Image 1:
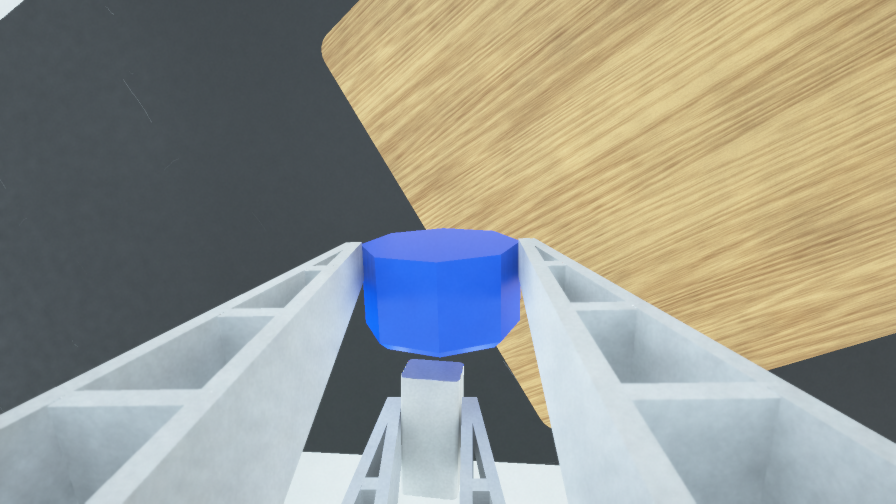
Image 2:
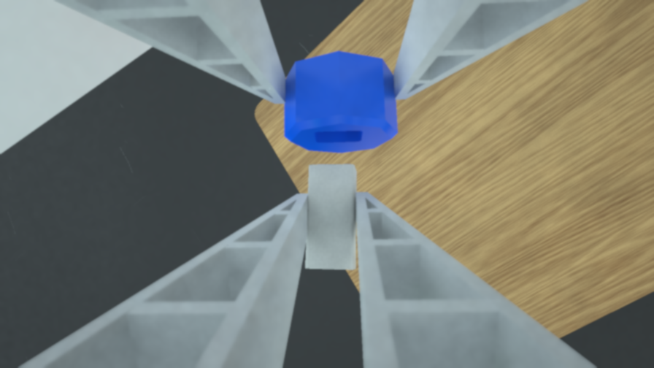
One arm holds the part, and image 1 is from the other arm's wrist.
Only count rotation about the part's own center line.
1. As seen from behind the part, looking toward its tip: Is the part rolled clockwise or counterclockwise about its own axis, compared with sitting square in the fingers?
Counterclockwise
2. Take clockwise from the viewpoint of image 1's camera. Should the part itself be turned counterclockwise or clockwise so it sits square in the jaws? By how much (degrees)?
Counterclockwise, 5 deg
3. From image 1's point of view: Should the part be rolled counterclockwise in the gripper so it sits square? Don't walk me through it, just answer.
Yes
